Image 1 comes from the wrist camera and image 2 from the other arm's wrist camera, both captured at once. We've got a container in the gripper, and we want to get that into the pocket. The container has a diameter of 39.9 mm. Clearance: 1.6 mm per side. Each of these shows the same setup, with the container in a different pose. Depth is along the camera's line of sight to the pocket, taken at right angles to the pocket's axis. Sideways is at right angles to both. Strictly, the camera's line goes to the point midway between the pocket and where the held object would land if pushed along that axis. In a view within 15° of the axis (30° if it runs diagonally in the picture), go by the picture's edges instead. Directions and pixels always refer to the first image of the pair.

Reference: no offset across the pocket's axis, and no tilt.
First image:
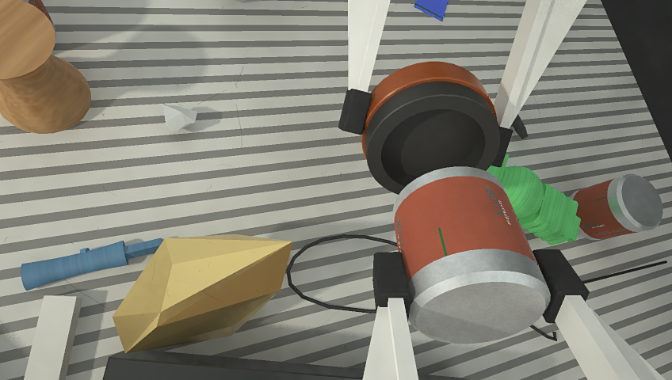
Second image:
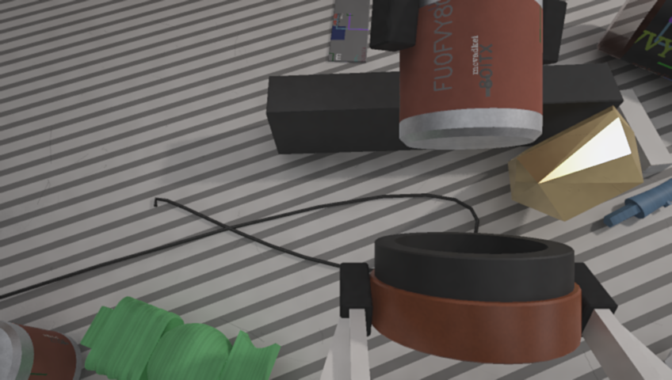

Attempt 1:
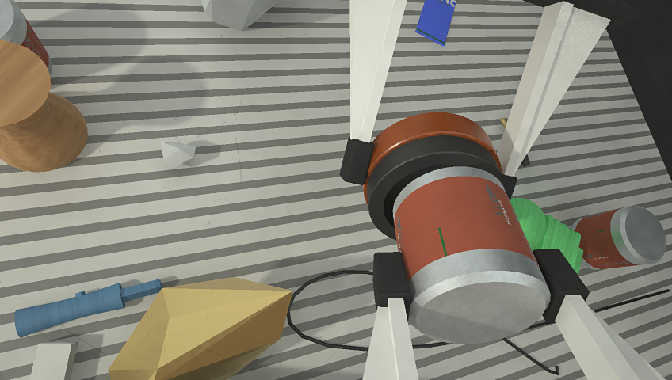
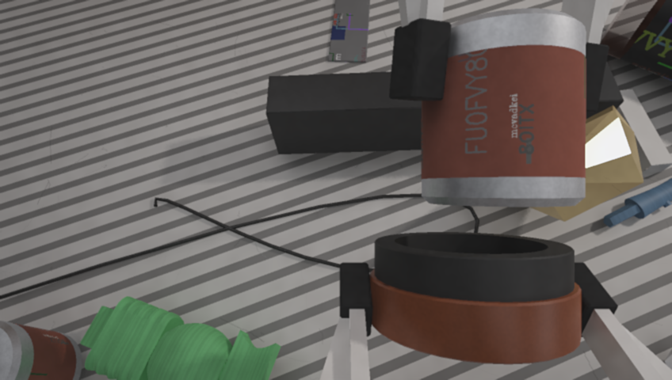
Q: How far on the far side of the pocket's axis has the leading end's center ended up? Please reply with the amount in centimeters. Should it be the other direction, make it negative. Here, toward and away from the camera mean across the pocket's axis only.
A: -1.23
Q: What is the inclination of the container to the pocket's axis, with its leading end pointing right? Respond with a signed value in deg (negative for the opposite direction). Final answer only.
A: 0
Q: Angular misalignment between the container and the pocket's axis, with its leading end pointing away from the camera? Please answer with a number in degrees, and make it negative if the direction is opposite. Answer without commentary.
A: 0
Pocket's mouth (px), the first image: [435, 204]
